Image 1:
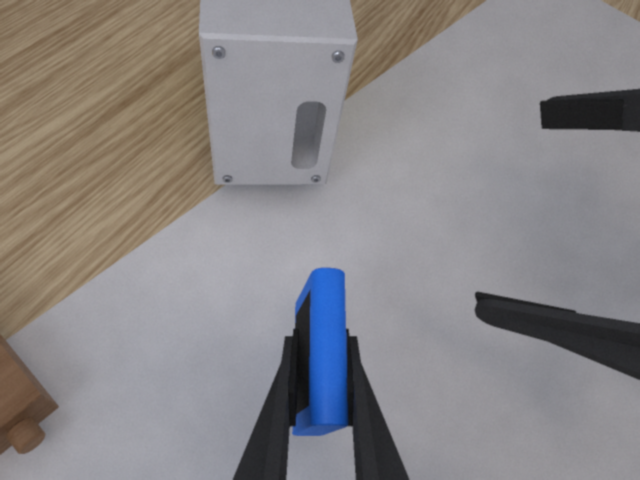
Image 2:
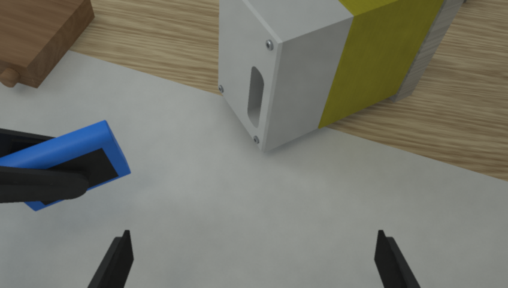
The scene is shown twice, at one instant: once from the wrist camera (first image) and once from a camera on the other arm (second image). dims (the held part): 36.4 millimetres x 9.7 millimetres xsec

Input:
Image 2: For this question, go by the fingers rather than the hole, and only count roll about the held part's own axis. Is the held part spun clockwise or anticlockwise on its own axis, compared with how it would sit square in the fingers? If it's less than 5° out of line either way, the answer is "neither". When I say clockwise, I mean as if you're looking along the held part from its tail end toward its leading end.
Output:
clockwise
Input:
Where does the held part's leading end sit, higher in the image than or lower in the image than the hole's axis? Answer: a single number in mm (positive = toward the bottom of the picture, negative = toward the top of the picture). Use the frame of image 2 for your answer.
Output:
-2.1
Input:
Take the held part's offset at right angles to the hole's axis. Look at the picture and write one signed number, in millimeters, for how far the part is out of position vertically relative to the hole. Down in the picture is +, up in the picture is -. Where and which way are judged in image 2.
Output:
-2.1 mm
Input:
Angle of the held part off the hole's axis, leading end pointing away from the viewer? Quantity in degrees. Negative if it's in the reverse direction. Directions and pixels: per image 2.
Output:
-7
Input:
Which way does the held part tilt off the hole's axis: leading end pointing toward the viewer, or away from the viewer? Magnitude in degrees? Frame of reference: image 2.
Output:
toward, 7°
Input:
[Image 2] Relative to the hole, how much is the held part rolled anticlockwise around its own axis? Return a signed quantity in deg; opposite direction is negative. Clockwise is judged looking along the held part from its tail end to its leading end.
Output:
-5
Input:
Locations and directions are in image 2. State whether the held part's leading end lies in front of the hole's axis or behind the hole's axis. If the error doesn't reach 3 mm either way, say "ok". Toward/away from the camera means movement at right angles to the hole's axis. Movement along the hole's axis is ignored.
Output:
ok
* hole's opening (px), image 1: (307, 138)
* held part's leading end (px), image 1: (318, 289)
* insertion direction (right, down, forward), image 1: [-0.10, -0.85, 0.51]
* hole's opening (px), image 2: (255, 98)
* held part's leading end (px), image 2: (119, 148)
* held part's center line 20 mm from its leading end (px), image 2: (70, 167)
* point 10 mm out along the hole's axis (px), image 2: (235, 106)
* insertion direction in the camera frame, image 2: [0.86, -0.38, 0.34]
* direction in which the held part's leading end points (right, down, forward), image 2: [0.90, -0.37, 0.22]
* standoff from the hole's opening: 63.0 mm
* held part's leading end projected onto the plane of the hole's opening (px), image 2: (253, 94)
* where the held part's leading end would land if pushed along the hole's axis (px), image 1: (302, 136)
